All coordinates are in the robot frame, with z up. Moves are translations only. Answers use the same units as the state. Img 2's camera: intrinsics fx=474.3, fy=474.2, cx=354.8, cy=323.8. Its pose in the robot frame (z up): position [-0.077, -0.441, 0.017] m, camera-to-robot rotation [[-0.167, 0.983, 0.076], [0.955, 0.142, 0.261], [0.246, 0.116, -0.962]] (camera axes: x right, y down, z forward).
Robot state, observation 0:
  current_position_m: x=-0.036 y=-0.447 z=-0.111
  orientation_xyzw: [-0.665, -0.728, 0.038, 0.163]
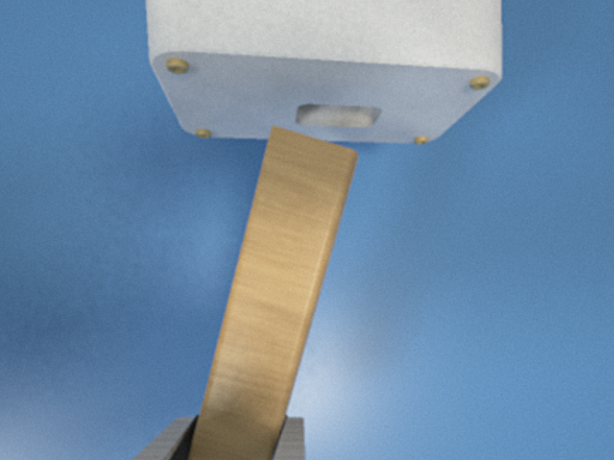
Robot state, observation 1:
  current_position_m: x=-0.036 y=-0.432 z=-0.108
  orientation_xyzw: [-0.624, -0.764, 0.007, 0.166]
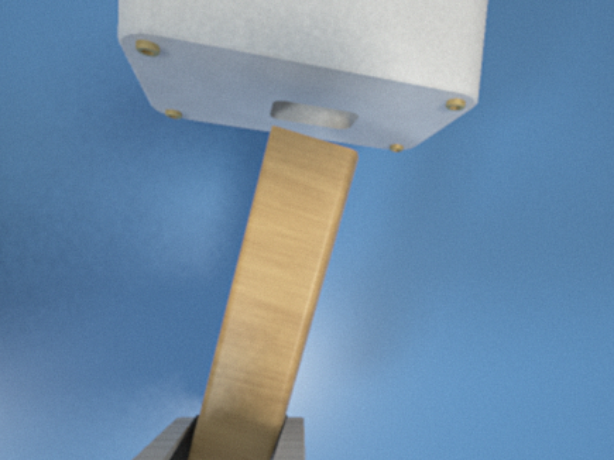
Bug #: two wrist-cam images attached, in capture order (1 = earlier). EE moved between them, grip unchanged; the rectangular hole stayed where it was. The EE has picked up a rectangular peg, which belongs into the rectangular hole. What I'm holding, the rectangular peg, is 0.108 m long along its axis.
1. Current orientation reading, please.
[-0.624, -0.764, 0.007, 0.166]

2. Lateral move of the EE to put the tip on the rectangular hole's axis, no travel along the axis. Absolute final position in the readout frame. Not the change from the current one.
x=-0.036 y=-0.431 z=-0.125

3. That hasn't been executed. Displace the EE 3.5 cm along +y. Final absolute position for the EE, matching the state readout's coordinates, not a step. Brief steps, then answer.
Now at x=-0.036 y=-0.432 z=-0.108
Move by x=0.000 y=0.035 z=0.000
x: -0.036 + 0.000 = -0.036
y: -0.432 + 0.035 = -0.397
z: -0.108 + 0.000 = -0.108
=> x=-0.036 y=-0.397 z=-0.108
